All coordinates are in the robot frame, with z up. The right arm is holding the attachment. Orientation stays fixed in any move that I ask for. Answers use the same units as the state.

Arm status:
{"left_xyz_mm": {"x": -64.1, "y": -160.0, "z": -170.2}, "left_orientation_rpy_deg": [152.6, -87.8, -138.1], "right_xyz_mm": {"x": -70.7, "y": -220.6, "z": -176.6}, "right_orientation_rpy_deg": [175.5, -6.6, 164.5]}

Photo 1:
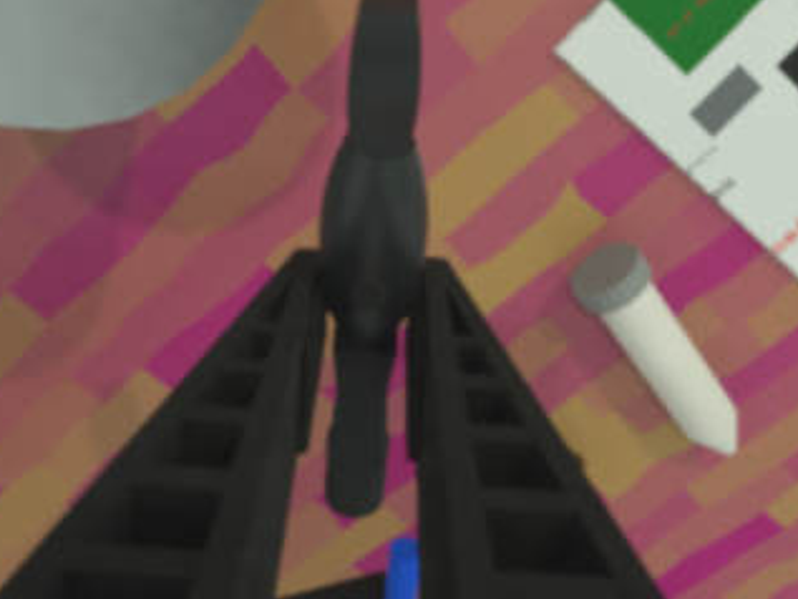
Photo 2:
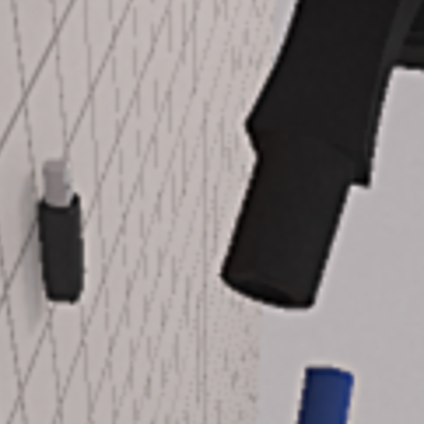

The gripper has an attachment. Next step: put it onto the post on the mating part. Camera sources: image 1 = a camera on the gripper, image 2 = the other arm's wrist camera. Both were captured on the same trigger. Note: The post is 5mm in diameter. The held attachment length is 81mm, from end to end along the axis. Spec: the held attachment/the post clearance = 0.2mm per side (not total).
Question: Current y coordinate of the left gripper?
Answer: -160.0 mm
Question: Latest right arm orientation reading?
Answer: [175.5, -6.6, 164.5]
